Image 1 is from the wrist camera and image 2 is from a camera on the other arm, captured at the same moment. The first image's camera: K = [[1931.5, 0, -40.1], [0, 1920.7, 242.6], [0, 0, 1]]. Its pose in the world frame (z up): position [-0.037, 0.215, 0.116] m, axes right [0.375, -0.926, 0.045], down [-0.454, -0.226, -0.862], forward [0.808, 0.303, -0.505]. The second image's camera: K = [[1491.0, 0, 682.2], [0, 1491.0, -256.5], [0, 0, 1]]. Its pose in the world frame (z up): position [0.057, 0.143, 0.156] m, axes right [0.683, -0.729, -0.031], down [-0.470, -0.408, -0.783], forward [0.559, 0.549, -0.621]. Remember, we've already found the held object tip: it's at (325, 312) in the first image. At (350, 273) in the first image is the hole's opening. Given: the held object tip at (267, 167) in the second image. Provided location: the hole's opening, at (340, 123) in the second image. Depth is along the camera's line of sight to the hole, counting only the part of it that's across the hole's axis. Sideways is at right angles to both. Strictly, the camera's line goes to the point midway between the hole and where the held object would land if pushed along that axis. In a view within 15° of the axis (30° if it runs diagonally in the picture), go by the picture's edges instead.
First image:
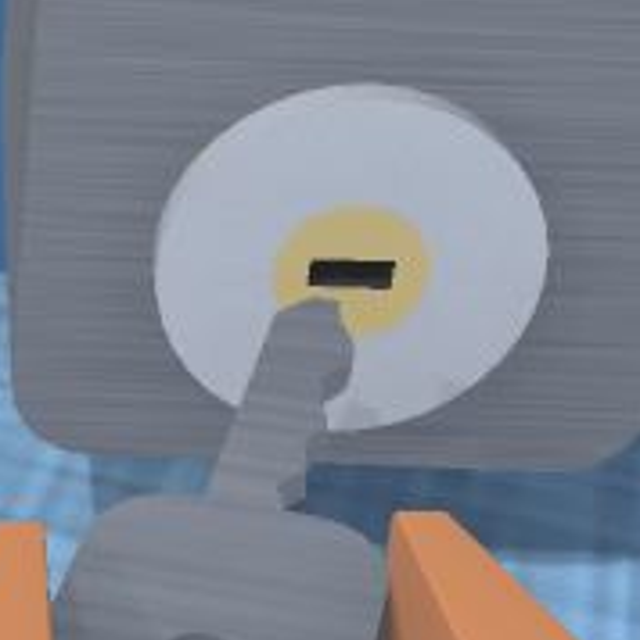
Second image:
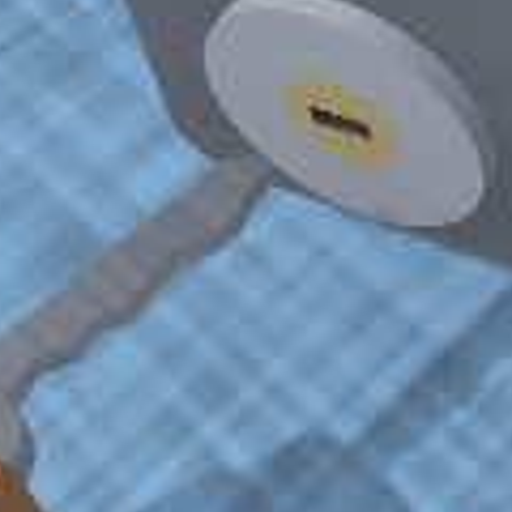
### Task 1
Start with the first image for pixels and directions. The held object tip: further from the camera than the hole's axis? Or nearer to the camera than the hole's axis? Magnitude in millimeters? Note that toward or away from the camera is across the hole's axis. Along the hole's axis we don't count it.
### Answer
Nearer, 2.1 mm
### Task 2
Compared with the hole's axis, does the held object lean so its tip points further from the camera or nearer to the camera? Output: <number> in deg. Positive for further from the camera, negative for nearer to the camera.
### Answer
+7
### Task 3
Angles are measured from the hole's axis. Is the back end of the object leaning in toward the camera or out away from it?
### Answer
toward
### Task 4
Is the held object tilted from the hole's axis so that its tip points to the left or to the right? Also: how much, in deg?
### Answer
Right, 17°
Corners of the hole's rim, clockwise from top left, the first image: (310, 258), (395, 261), (390, 289), (306, 286)
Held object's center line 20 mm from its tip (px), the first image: (274, 457)
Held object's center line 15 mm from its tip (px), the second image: (130, 278)
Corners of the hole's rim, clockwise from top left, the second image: (308, 104), (368, 124), (373, 141), (313, 121)
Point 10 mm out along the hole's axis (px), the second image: (283, 206)
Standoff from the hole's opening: 7.3 mm
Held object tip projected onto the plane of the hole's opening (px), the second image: (309, 107)
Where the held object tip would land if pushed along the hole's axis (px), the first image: (310, 262)
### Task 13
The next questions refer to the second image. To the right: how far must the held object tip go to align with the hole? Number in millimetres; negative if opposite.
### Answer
+3.3
